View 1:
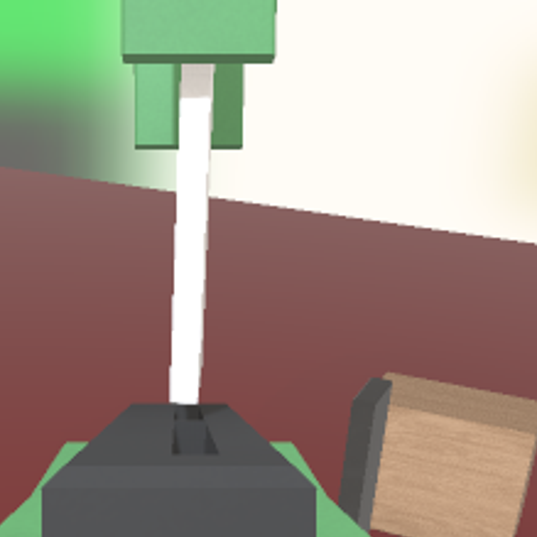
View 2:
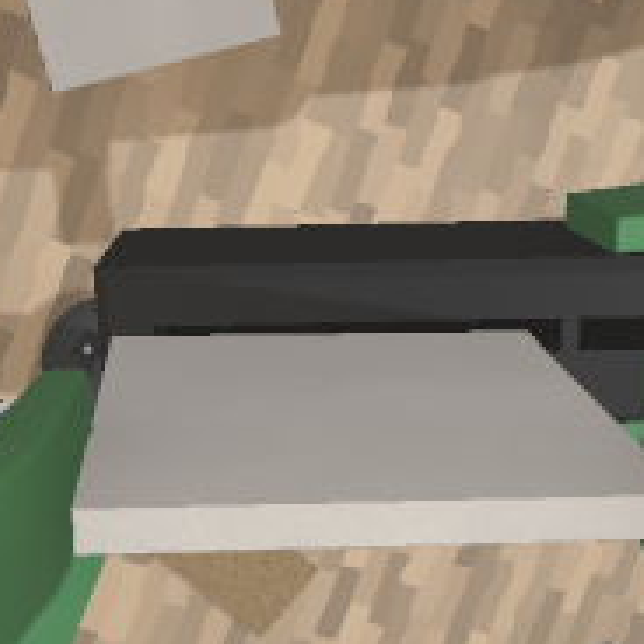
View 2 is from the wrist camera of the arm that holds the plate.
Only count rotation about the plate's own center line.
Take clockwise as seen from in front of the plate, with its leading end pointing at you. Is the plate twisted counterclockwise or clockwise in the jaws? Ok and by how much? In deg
3 deg counterclockwise
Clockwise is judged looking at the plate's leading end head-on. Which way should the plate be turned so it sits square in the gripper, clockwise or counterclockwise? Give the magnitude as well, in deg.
3 deg clockwise
